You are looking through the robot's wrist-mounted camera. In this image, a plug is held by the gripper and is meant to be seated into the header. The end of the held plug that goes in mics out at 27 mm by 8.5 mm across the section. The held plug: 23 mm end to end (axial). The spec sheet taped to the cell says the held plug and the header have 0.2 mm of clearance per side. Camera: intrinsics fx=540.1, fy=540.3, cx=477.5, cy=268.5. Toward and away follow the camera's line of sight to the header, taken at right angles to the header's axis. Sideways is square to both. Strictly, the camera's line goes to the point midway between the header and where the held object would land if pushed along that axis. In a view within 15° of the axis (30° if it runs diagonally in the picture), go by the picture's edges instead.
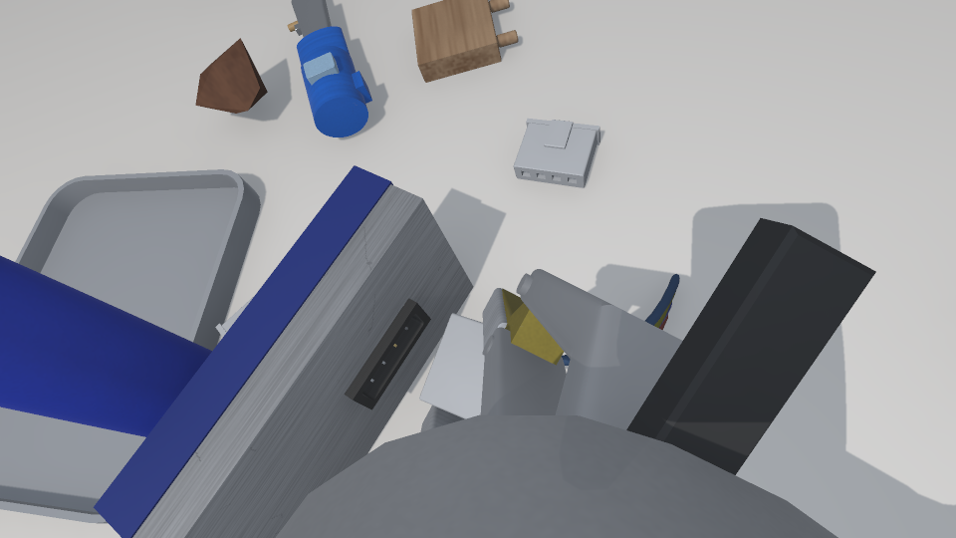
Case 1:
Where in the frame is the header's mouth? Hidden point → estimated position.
(394, 356)
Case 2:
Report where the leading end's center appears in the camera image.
(441, 357)
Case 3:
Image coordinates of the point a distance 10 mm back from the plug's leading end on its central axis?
(469, 368)
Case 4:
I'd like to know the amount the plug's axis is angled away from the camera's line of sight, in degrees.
64
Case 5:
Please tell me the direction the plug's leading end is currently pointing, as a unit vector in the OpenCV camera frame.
[-0.87, -0.25, 0.43]
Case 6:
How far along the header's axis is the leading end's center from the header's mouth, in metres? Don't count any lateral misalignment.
0.0100 m
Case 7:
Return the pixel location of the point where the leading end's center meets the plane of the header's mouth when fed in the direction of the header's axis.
(415, 342)
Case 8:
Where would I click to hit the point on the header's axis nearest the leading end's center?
(421, 373)
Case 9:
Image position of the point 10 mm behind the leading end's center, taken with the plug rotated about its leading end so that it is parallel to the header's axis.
(468, 373)
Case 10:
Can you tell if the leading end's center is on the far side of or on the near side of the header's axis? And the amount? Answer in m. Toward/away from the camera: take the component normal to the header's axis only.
0.0069 m to the far side
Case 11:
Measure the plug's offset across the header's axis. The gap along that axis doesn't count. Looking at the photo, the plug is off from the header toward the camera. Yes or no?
No
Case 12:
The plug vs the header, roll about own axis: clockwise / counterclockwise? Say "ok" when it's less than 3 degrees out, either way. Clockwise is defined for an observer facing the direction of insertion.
Counterclockwise
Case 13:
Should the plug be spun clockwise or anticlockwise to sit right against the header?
clockwise
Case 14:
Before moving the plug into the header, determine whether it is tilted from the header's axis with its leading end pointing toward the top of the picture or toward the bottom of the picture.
Down
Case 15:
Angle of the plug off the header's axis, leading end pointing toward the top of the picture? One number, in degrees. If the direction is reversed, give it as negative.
-8
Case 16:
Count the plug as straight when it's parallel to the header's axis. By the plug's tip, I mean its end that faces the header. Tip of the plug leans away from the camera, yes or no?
Yes
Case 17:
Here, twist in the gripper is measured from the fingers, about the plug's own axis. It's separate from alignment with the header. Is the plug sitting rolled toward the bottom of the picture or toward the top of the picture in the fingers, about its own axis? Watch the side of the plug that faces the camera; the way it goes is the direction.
Up
